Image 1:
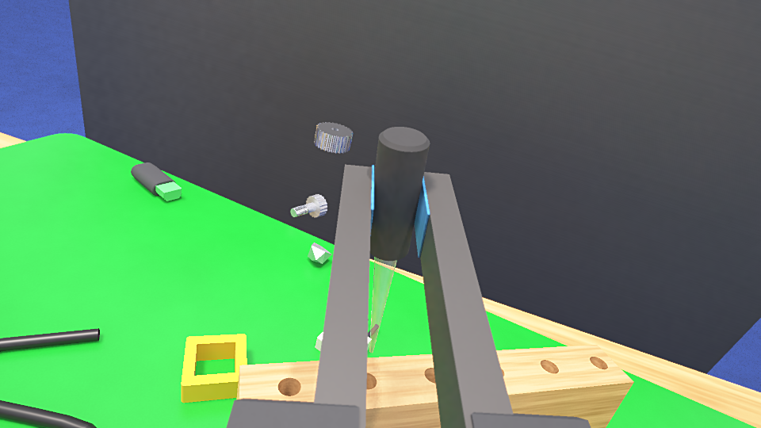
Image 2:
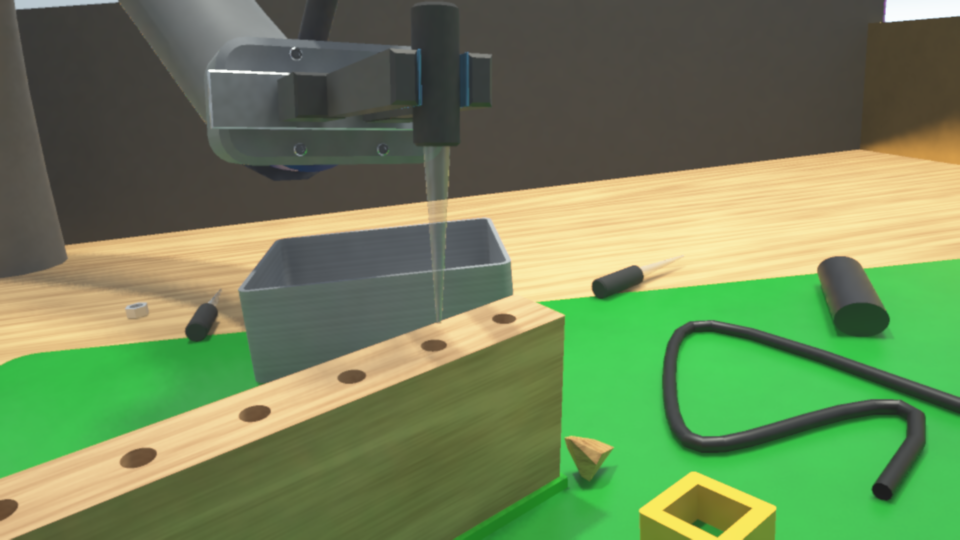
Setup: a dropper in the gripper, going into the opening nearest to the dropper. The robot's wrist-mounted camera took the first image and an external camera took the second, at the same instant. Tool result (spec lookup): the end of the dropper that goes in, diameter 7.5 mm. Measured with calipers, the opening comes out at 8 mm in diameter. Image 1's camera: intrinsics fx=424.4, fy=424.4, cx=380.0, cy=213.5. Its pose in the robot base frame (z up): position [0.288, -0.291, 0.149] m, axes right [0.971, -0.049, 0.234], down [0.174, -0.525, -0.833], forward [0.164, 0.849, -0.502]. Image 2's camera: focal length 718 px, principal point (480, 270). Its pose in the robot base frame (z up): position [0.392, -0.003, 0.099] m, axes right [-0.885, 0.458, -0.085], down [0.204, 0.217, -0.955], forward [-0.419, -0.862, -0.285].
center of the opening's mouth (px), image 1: (366, 380)
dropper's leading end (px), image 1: (371, 351)
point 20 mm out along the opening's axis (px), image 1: (377, 339)
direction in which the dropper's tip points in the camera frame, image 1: [-0.11, 0.81, 0.58]
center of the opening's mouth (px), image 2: (433, 345)
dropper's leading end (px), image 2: (439, 323)
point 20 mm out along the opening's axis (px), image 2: (431, 283)
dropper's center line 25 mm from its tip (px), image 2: (437, 237)
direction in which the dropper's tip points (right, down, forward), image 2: [0.00, 0.99, 0.16]
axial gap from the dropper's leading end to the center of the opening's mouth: 9.7 mm
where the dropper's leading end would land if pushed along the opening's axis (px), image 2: (440, 352)
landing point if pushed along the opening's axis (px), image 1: (366, 370)
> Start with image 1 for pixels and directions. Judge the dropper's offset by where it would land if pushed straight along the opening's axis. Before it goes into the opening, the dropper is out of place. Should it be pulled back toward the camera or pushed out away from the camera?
Pulled back
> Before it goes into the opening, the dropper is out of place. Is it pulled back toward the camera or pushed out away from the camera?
Pushed out
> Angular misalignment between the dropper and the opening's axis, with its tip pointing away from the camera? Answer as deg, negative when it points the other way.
+12
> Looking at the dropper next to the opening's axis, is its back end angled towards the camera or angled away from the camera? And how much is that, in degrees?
12 deg towards
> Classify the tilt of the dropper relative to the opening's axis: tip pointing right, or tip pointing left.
right
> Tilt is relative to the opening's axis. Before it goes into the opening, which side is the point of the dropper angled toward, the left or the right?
It's angled toward the right.
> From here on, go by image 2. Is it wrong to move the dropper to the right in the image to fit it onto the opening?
Yes
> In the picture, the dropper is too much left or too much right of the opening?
Too much right
